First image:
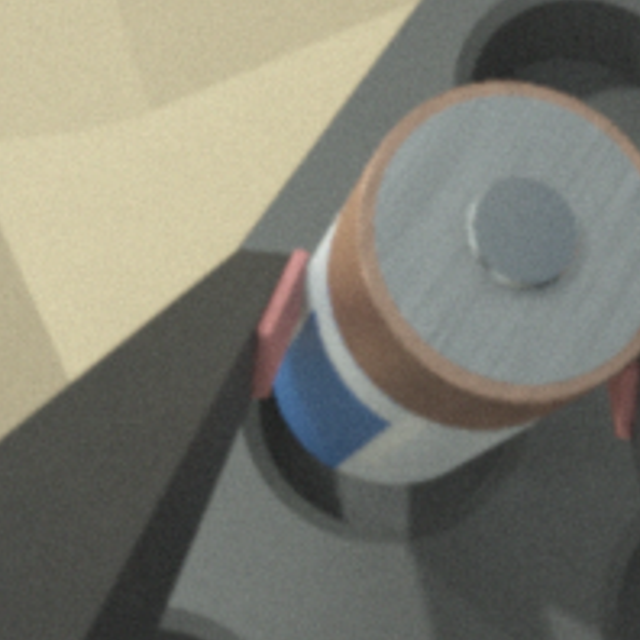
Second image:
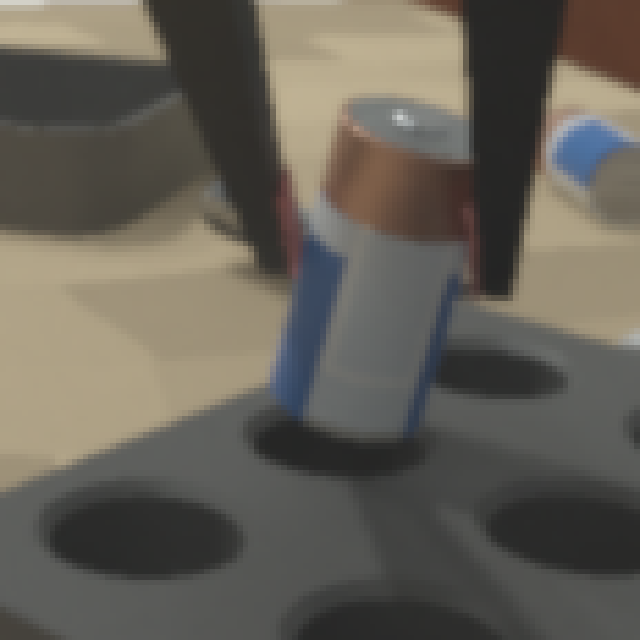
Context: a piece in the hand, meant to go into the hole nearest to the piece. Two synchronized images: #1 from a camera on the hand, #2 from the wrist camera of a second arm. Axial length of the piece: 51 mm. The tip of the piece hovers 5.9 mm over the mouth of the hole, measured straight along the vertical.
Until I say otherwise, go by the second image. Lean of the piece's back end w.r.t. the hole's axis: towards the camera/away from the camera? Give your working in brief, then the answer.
If it were straight, the piece would be seen about 68° from end-on
It's seen about 62° from end-on
Its back end leans 68 - 62 = 6° towards the camera, so its bottom points away from the camera
Answer: towards
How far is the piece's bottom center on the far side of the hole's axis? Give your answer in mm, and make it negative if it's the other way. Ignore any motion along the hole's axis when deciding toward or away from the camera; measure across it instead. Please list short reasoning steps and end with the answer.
The second image: bottom at (344, 398), hole at (339, 436)
The first image: bottom at (389, 362), hole at (385, 394)
Let g be the gap along the axis, d the offset away from the second image's camera, and s the offset to the right in the second image
s ≈ 0.6 mm
In the second image it looks 6.1 mm out along the axis: 0.92 g + 0.39 d = 6.1
In the first image it looks 3.3 mm out along the axis: 0.28 g + 0.96 d + 0.05 s = 3.3
Solving: g = 5.9 mm, d = 1.7 mm
Answer: 1.7
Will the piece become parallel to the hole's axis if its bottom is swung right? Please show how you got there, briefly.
Bottom at (344, 398)
50 mm back along its center line: (421, 126)
If it were straight, that would be at (358, 106)
The difference has a component of 62.9 px right
At about 6.31 px/mm, that's 62.9 / 6.31 = 10.0 mm
Its back end leans asin(10.0 / 50) = 12° that way, so its bottom points left
Answer: yes
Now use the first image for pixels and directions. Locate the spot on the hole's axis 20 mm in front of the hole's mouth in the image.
(384, 336)
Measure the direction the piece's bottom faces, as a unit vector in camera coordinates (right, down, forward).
[-0.22, 0.37, 0.90]
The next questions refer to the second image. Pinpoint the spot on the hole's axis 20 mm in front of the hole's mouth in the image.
(344, 321)
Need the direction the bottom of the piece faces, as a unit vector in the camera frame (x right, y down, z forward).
[-0.22, 0.93, 0.29]
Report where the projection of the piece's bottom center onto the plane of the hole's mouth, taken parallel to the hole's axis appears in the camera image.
(343, 432)
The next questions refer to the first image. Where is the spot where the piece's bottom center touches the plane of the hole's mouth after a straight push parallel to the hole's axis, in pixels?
(389, 378)
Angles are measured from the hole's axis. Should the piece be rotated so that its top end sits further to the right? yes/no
no
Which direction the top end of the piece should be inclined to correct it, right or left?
It should be inclined to the left.
